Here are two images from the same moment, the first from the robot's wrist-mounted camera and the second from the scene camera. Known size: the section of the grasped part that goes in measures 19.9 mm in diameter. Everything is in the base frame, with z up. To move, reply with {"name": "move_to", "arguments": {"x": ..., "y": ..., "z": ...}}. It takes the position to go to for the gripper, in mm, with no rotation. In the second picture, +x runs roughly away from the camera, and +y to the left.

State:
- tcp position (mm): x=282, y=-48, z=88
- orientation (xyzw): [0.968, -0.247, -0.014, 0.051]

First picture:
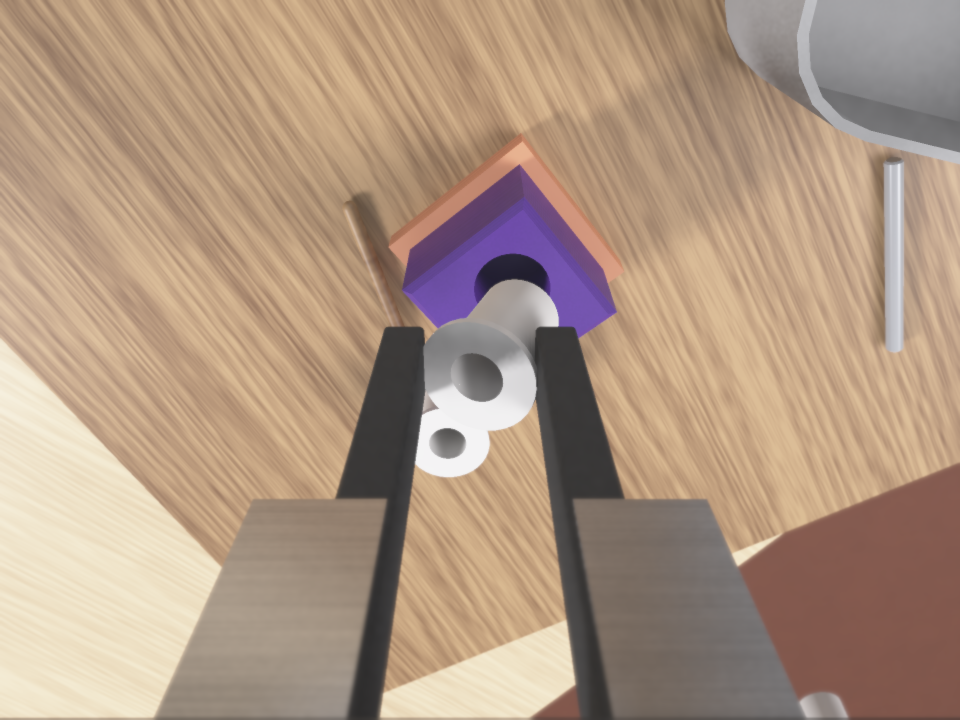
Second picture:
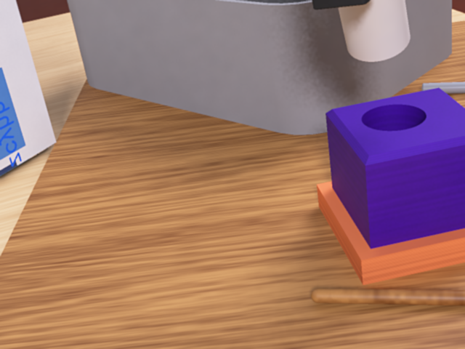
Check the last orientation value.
[0.968, -0.247, -0.014, 0.051]
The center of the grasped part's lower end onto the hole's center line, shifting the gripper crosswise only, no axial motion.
{"name": "move_to", "arguments": {"x": 279, "y": -51, "z": 88}}
